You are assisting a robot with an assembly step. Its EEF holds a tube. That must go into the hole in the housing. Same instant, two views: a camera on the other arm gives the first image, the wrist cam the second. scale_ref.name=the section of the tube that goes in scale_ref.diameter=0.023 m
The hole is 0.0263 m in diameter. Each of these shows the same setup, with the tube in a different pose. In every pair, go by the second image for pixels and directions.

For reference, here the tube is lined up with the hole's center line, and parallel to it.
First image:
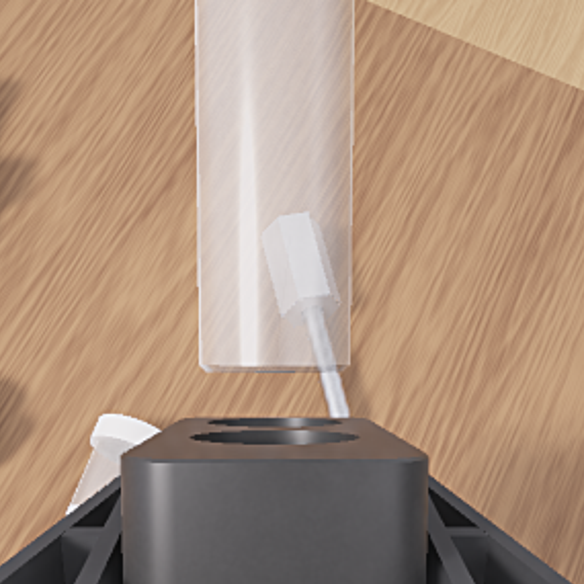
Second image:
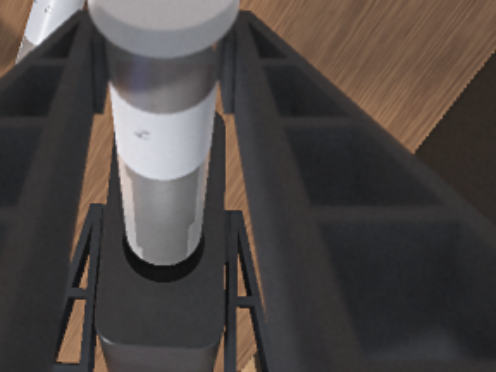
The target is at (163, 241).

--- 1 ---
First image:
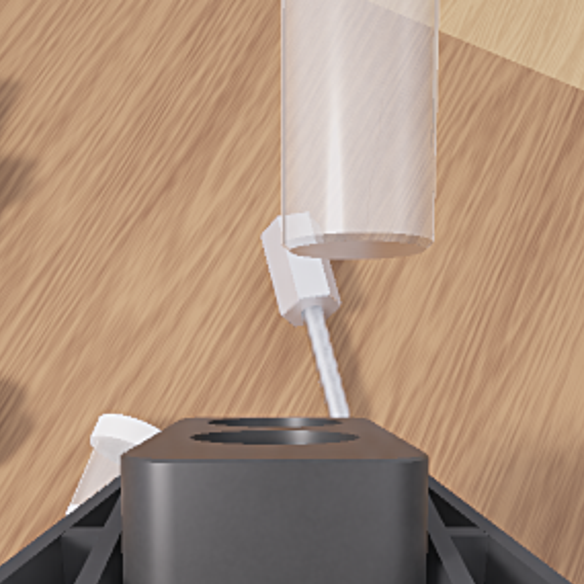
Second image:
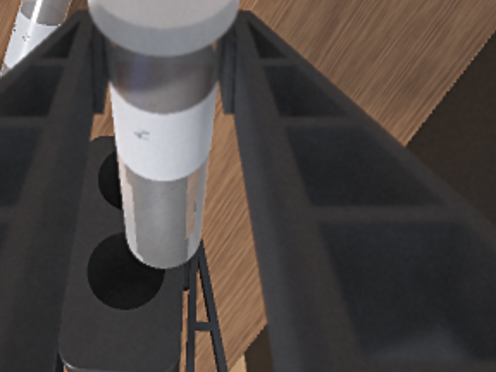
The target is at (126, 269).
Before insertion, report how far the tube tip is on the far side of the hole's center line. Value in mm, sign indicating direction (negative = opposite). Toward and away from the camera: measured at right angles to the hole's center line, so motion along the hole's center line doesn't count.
+1
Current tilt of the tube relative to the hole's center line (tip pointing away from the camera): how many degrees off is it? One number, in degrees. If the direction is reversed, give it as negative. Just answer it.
0
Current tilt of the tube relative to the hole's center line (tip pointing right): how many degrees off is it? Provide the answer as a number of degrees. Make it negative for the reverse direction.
0
